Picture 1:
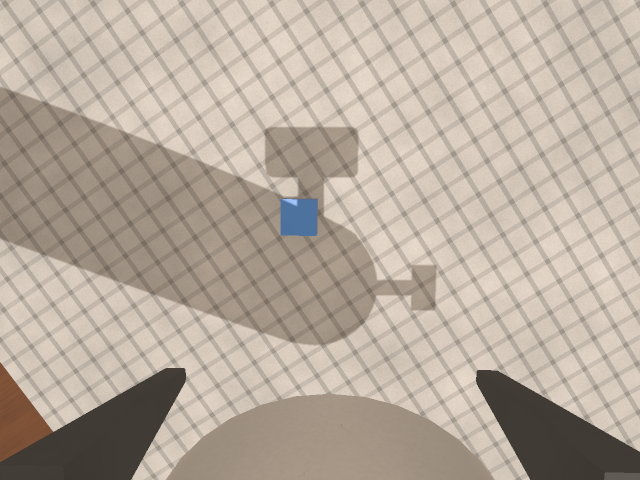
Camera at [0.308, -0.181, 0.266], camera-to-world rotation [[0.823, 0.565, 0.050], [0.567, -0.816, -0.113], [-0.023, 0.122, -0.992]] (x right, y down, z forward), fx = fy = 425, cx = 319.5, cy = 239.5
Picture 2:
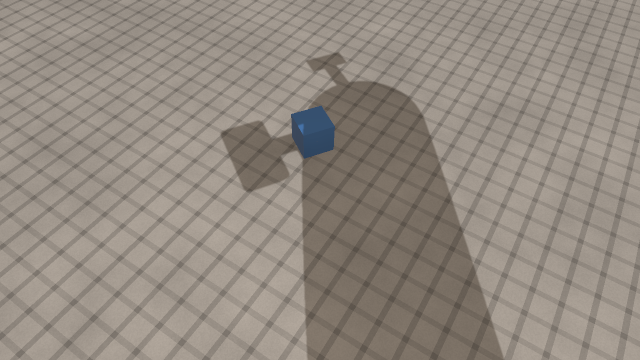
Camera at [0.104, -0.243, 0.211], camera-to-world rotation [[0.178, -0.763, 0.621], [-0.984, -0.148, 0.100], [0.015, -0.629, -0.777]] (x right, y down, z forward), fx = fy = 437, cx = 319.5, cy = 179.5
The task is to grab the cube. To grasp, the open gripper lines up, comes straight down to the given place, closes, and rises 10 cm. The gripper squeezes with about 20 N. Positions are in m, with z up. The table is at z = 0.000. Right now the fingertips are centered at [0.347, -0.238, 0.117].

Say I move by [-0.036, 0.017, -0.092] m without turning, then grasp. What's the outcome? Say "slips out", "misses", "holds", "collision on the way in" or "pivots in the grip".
misses
